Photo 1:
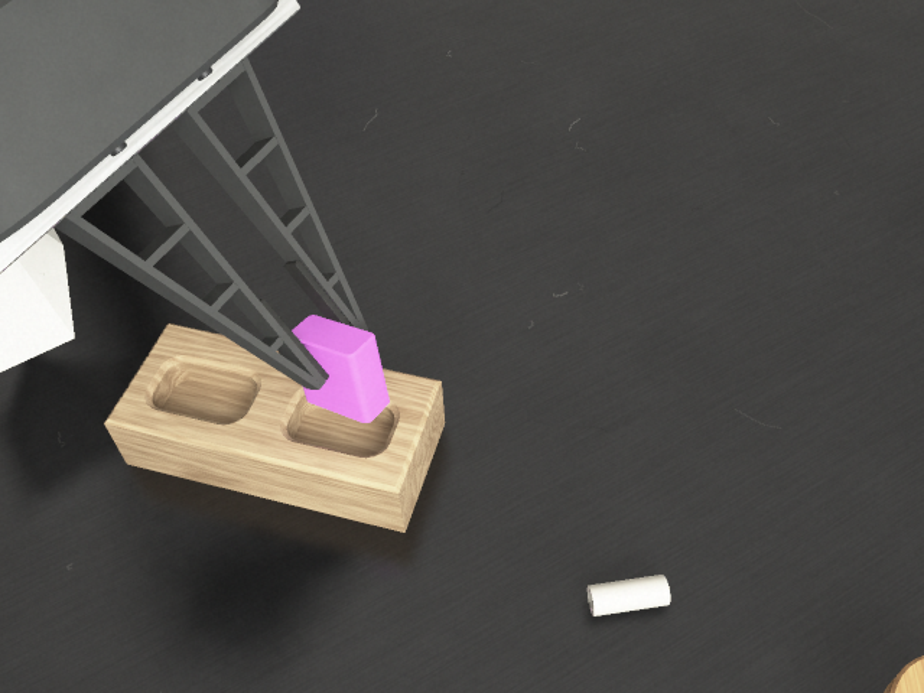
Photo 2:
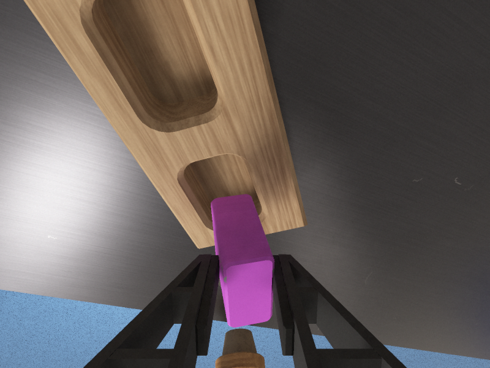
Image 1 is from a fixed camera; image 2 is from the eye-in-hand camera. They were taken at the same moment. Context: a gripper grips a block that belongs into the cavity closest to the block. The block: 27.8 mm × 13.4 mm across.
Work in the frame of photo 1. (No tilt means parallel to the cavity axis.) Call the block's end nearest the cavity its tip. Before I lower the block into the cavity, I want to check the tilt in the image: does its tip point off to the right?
Yes
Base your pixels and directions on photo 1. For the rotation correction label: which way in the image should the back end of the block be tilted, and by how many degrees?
Right, 2.0°
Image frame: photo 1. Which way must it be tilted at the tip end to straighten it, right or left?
left
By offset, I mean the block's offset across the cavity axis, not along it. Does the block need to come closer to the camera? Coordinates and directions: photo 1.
No.
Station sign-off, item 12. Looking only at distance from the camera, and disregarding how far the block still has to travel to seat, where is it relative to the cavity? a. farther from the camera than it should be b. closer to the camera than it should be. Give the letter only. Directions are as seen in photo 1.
b
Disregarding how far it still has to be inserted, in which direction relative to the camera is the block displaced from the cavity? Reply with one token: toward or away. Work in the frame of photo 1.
toward
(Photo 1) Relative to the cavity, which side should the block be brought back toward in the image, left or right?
Left
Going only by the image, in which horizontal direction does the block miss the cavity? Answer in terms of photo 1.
Rightward
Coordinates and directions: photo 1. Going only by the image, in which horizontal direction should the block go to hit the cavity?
Leftward
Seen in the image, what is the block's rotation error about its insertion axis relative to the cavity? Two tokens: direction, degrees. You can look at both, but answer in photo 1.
clockwise 16.0
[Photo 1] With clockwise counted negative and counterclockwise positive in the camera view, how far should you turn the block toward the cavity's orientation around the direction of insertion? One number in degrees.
+16.0°
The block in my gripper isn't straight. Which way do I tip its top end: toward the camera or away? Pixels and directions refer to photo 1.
Toward the camera.
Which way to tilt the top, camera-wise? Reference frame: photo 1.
Toward the camera.
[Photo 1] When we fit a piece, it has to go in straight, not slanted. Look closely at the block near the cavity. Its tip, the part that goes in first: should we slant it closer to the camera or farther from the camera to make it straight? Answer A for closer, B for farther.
B
